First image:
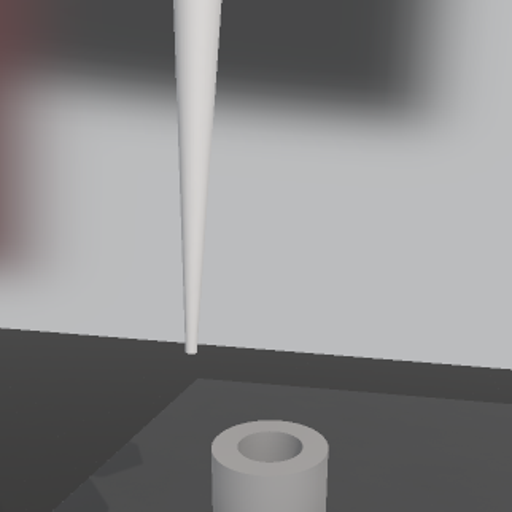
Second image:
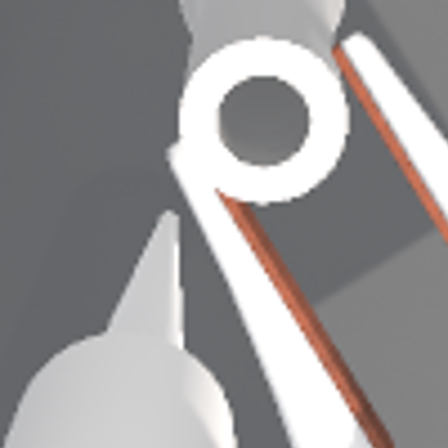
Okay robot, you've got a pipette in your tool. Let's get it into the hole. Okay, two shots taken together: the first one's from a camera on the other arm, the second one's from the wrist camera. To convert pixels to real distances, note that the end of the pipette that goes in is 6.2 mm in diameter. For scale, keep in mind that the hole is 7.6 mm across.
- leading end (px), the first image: (191, 352)
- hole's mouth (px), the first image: (270, 446)
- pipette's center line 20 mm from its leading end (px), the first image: (194, 163)
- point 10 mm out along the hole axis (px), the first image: (270, 366)
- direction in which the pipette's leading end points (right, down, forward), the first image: [-0.08, 0.94, 0.32]
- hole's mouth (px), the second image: (263, 121)
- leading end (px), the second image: (168, 219)
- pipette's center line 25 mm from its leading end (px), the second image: (152, 298)
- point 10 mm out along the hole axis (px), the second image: (263, 150)
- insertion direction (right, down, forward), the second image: [0.00, -0.16, 0.99]
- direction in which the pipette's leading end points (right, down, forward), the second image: [-0.01, -0.10, 1.00]
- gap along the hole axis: 11.5 mm
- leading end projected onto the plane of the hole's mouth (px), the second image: (174, 181)
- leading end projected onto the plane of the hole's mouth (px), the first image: (194, 445)
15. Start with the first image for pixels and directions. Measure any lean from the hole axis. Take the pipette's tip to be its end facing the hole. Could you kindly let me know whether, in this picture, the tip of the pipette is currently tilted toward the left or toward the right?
The tip is tilted toward the left.
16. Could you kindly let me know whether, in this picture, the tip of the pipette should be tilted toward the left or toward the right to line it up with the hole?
The tip should be tilted toward the right.
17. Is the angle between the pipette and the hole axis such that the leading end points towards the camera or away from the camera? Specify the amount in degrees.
3 degrees towards
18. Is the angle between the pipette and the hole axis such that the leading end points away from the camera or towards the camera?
towards
